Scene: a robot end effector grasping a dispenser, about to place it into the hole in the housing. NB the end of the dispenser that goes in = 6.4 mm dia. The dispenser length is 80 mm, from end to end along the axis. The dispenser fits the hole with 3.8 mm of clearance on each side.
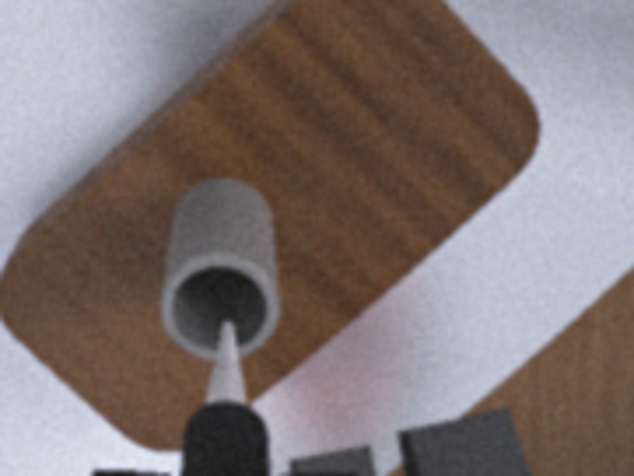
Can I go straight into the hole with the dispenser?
Yes. It's lined up and straight, so push it straight in.
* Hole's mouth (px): (219, 309)
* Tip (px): (227, 325)
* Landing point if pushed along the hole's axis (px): (227, 322)
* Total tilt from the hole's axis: 0.1°
